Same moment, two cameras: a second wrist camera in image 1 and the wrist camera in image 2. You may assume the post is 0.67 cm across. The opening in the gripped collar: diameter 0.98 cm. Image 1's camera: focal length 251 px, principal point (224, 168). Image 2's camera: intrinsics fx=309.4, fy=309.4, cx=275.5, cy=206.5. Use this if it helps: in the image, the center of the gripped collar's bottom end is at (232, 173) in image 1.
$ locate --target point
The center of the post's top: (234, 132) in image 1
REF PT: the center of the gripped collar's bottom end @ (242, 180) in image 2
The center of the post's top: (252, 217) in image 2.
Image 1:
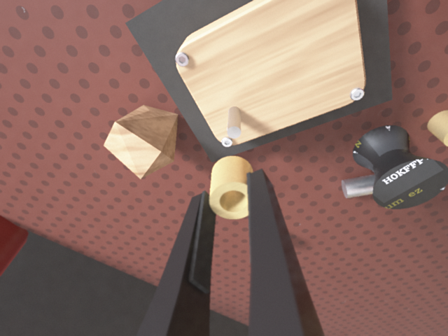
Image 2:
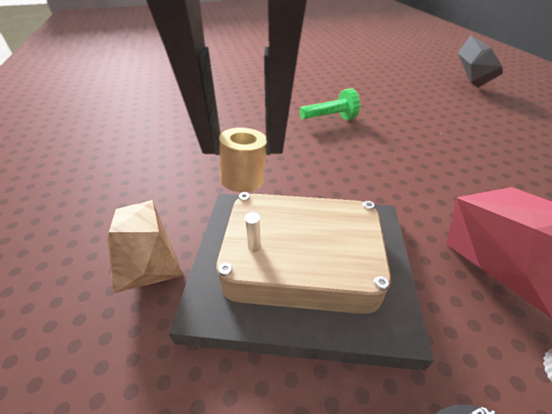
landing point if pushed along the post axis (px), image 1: (233, 140)
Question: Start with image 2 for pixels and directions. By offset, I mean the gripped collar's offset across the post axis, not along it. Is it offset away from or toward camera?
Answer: Toward
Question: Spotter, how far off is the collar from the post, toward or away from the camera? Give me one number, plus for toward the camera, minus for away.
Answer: +3.4 mm
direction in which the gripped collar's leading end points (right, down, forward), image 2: [-0.09, 0.78, 0.62]
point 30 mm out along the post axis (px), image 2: (248, 163)
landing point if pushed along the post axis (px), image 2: (246, 223)
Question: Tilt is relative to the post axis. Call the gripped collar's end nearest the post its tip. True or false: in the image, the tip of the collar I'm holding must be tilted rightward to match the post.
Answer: True
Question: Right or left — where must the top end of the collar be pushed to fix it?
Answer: It must be pushed to the left.
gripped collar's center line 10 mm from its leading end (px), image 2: (242, 157)
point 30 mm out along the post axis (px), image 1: (233, 173)
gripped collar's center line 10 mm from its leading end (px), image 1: (232, 188)
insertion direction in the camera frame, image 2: [0.00, 0.72, 0.69]
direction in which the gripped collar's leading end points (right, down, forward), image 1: [0.01, -0.53, 0.85]
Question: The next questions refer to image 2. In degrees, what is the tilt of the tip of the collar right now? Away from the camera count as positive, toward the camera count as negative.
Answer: -5°
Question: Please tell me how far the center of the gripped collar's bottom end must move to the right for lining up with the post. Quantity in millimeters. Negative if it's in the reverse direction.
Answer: 3.0
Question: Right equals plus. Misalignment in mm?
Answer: -3.0 mm
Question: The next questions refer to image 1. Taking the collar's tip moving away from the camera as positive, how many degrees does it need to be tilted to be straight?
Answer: -7°
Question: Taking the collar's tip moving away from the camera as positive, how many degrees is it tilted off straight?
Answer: 7°
